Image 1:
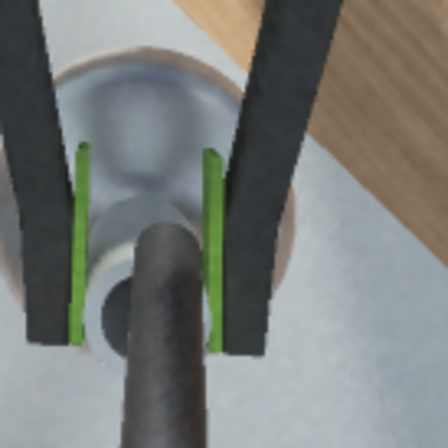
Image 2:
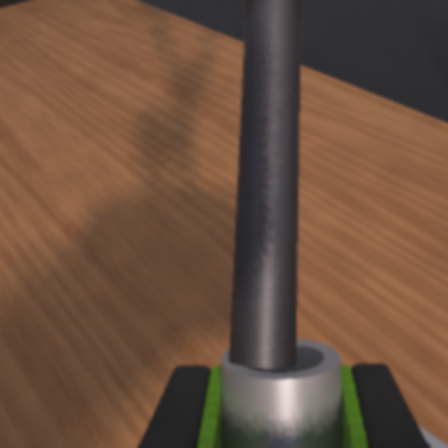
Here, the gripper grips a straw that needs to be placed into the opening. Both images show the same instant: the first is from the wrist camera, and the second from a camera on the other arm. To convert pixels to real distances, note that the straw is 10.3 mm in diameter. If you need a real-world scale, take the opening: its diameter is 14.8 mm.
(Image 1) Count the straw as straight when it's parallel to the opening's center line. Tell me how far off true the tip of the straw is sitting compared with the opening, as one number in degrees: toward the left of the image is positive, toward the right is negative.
-4°
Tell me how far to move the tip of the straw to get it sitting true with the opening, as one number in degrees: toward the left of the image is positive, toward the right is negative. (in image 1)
4°
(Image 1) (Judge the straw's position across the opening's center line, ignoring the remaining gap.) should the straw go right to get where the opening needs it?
no
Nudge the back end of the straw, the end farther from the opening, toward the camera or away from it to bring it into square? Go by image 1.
Toward the camera
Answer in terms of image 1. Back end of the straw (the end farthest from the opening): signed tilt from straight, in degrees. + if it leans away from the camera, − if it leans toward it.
9°
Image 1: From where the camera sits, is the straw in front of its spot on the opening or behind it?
in front
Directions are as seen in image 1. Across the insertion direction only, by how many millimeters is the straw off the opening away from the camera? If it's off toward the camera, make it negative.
-11.6 mm
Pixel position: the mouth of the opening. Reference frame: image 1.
(147, 319)
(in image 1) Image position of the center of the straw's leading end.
(167, 252)
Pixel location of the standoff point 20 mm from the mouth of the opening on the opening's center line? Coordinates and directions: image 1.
(150, 378)
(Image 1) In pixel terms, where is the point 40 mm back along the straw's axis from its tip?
(164, 423)
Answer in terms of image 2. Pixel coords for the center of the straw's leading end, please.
(262, 362)
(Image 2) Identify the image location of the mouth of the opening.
(280, 356)
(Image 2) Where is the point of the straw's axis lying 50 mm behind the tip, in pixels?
(272, 47)
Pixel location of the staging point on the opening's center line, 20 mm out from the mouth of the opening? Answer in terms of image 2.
(278, 232)
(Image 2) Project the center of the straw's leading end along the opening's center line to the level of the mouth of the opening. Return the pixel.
(262, 384)
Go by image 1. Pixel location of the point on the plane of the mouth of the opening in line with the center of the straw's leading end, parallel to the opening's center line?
(166, 245)
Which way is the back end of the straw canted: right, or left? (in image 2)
It's canted right.
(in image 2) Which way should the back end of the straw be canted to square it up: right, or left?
It should be canted left.
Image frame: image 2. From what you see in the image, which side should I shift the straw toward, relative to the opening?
The right
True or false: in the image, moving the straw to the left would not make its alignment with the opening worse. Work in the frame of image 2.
False
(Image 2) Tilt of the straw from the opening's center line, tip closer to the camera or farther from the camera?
Closer
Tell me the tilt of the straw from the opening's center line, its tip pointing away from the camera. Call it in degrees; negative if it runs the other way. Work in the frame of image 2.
-10
